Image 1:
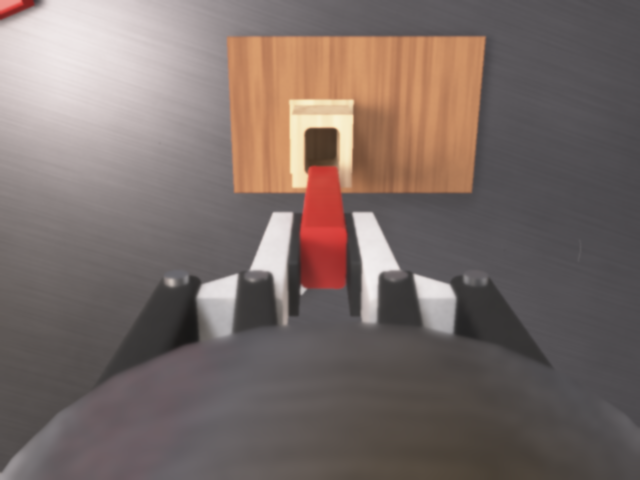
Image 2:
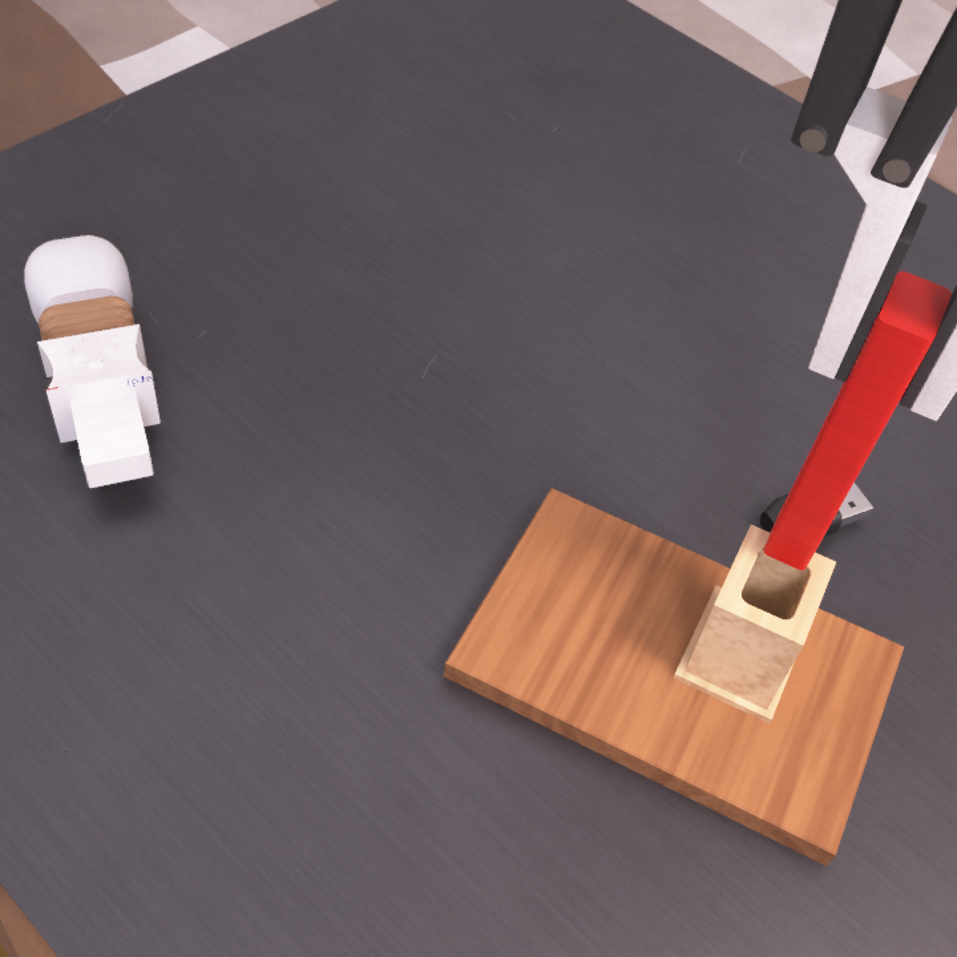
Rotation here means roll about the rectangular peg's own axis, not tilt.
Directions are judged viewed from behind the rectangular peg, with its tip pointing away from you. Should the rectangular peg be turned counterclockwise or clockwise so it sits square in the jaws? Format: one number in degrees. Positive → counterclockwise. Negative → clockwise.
0.0

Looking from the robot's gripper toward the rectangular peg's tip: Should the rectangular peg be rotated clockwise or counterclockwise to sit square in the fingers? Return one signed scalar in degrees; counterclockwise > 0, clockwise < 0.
0.0
